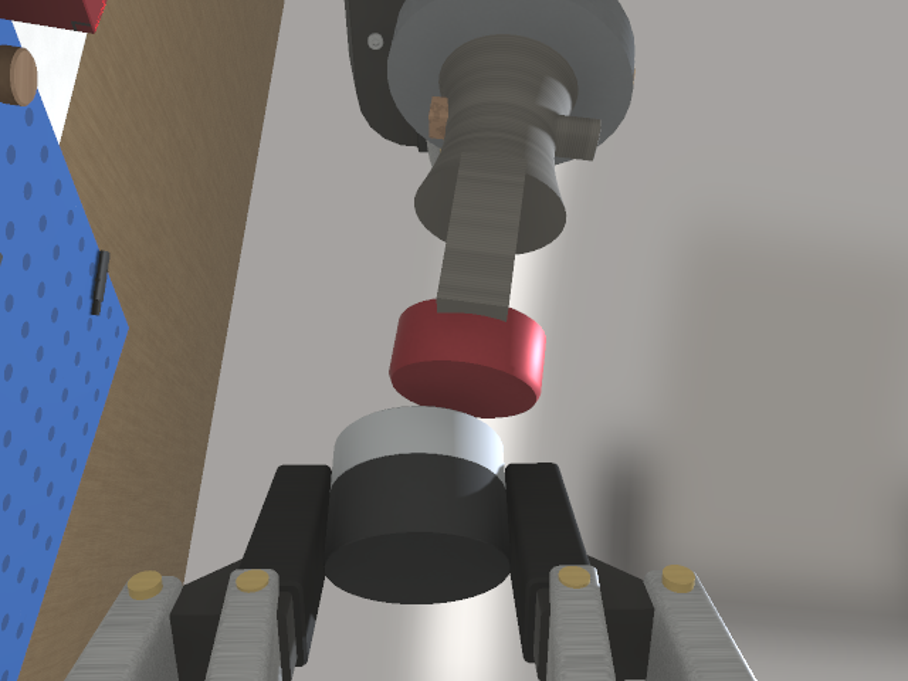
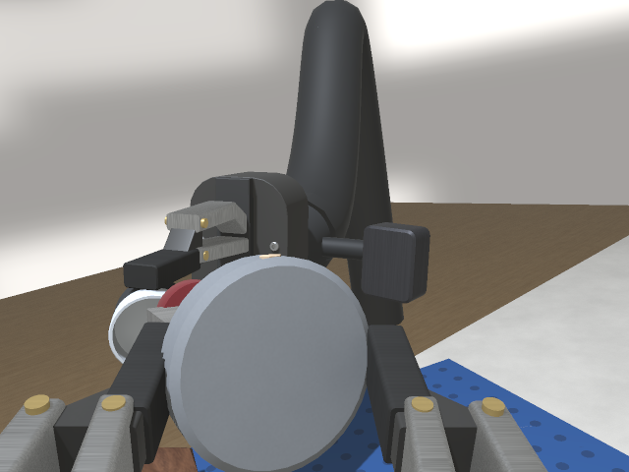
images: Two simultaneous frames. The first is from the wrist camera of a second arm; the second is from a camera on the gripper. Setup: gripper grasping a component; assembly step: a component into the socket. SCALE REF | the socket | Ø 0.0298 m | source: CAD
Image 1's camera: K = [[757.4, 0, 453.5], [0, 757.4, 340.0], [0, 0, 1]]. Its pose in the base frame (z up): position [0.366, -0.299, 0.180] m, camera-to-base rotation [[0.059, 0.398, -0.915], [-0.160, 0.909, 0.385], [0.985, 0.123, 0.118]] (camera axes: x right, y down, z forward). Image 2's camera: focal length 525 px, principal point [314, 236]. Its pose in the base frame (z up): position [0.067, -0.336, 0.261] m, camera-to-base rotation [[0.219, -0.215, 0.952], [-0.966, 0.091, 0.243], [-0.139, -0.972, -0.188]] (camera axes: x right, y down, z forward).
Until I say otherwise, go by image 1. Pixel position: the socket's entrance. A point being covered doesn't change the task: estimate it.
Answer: [418, 451]
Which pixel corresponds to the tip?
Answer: [463, 391]
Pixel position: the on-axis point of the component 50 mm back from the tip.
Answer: [495, 172]
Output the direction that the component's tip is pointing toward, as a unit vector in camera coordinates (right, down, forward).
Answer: [-0.14, 0.89, -0.43]
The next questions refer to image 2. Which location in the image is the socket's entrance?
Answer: [152, 334]
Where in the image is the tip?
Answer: [191, 315]
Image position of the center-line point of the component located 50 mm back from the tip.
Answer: [234, 340]
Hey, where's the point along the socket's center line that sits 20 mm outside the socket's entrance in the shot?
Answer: [151, 355]
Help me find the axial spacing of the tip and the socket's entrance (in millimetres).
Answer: 3.8 mm
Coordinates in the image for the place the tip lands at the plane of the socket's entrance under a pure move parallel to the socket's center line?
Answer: [190, 311]
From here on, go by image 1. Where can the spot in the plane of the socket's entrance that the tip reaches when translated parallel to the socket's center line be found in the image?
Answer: [463, 409]
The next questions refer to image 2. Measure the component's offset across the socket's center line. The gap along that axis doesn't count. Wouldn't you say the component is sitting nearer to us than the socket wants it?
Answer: Yes
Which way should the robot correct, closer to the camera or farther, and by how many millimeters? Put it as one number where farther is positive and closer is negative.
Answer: +8.7 mm
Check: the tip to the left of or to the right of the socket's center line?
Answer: Right
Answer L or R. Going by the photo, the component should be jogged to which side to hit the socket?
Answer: L
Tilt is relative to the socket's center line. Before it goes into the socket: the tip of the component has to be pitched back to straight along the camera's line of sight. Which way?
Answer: Toward the lens
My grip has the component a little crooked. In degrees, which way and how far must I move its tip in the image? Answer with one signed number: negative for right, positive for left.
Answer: -13°
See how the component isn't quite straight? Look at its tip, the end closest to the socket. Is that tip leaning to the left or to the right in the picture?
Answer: Left
